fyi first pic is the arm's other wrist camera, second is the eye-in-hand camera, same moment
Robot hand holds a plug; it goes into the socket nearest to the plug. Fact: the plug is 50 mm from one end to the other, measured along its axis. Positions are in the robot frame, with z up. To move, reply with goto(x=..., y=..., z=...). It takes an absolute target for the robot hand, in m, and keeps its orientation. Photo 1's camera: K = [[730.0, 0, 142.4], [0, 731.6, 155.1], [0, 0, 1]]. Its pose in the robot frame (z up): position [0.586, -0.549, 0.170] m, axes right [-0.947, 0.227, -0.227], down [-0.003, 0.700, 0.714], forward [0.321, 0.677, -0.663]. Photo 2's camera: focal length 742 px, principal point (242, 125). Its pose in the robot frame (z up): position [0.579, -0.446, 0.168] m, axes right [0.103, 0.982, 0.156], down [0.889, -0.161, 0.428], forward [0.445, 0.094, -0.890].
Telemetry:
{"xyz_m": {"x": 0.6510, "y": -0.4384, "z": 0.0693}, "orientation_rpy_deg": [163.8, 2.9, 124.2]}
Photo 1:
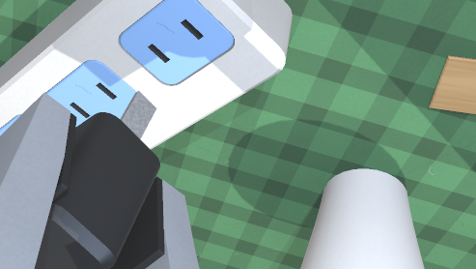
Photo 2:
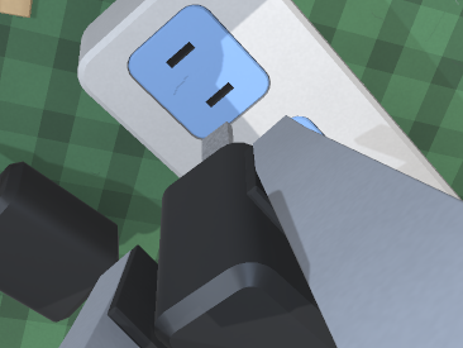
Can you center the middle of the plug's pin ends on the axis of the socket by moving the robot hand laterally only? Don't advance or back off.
goto(x=0.6430, y=-0.4424, z=0.0693)
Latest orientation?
[163.8, 2.9, 124.2]
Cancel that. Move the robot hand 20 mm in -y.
goto(x=0.6510, y=-0.4584, z=0.0693)
